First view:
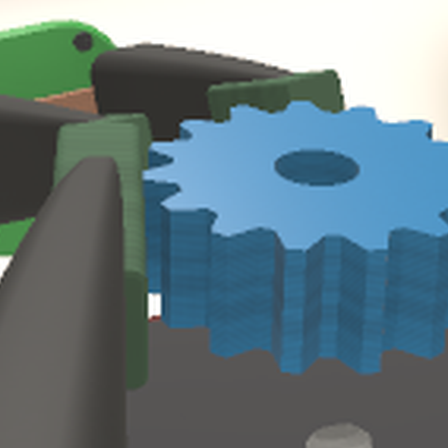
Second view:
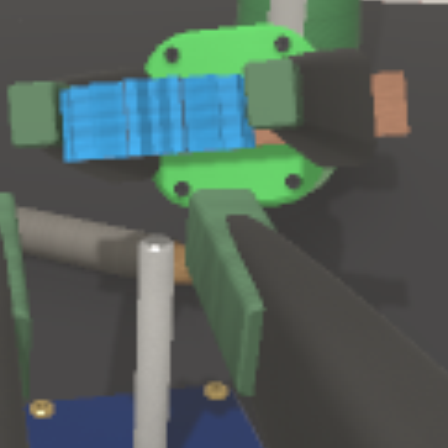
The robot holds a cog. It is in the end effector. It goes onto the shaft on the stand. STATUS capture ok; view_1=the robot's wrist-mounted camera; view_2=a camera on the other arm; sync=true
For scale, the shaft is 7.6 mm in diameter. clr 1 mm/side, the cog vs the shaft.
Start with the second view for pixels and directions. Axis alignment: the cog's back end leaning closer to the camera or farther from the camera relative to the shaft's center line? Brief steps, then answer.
If it were straight, the cog would be seen about 70° from end-on
It's seen about 90° from end-on
Its back end leans 90 - 70 = 20° farther from the camera, so its bottom points closer to the camera
Answer: Farther

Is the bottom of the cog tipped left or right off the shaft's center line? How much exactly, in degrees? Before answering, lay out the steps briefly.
Bottom at (160, 154)
10 mm back along its center line: (156, 106)
If it were straight, that would be at (161, 108)
The difference has a component of 4.2 px left
At about 4.84 px/mm, that's 4.2 / 4.84 = 0.9 mm
Its back end leans asin(0.9 / 10) = 5° that way, so its bottom points right
Answer: Right, 5°

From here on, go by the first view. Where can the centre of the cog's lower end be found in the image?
(311, 280)

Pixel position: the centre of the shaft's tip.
(336, 432)

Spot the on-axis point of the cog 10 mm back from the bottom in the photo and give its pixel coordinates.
(315, 203)

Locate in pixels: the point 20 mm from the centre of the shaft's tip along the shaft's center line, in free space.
(309, 267)

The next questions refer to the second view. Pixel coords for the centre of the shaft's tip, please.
(157, 240)

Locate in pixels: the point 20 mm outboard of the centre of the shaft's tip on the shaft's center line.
(158, 151)

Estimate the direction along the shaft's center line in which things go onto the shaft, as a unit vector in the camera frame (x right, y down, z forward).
[0.05, 0.94, 0.34]

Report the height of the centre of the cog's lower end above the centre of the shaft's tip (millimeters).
18.8 mm

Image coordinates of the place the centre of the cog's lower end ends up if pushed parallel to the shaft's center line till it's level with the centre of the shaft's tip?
(158, 237)

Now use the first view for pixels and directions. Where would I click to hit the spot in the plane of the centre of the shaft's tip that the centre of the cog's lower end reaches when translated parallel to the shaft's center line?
(337, 436)
